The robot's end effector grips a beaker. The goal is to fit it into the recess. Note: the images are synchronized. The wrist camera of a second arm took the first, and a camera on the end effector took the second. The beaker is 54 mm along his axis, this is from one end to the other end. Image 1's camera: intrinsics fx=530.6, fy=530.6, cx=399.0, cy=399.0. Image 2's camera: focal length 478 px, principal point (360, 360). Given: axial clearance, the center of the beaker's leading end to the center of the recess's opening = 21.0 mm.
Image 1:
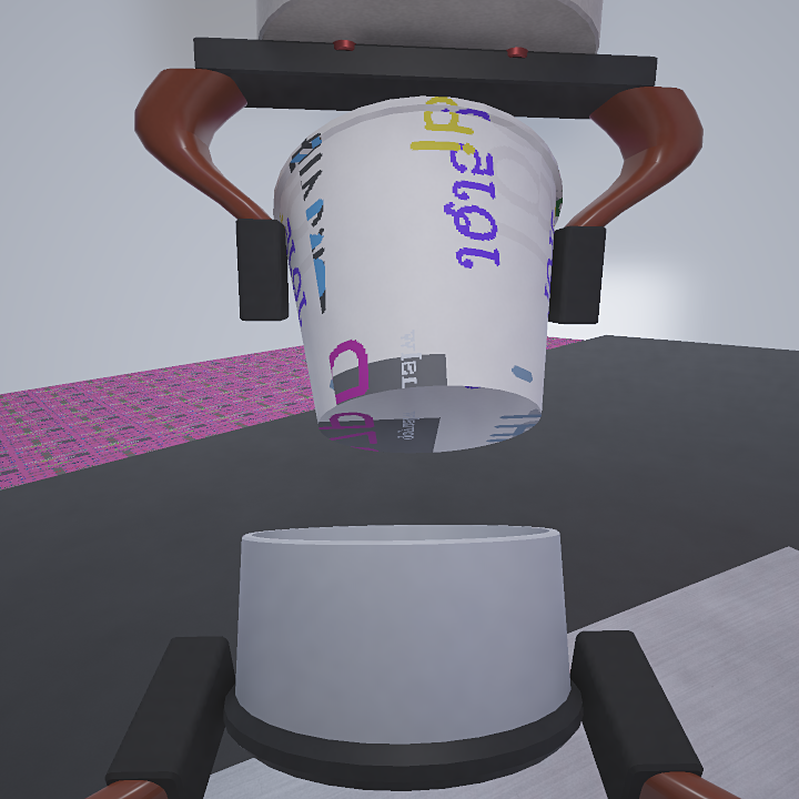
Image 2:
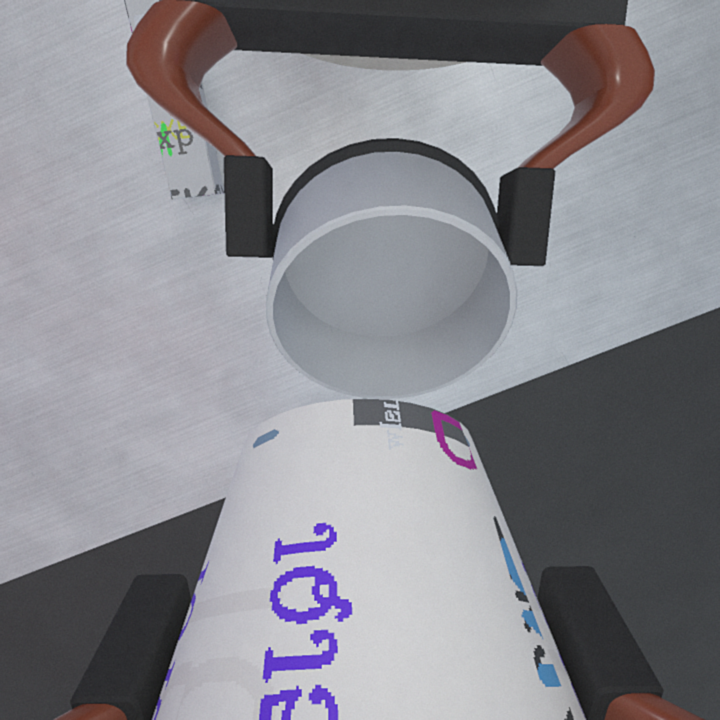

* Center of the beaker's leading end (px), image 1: (429, 425)
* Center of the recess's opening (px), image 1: (400, 530)
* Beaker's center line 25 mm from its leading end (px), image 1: (422, 322)
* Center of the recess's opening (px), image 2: (390, 321)
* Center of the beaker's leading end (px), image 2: (358, 455)
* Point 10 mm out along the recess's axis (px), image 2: (394, 355)
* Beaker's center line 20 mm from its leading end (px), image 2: (361, 556)
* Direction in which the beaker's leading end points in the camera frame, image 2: [-0.03, -0.82, 0.57]
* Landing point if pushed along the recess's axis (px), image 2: (356, 380)
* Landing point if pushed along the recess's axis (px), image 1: (431, 525)
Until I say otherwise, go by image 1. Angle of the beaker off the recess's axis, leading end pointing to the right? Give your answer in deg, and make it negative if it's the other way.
2
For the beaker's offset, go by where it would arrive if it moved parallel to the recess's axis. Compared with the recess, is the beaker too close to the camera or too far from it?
Too far
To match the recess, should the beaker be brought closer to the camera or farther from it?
Closer
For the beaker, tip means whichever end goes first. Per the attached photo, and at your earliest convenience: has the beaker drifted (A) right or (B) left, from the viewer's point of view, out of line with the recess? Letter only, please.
A
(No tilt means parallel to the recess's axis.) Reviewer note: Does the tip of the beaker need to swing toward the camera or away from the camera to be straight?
The tip needs to swing 9° away from the camera.
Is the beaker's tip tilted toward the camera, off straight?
Yes.
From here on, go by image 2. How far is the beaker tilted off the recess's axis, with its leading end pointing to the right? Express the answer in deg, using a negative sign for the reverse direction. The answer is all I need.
0
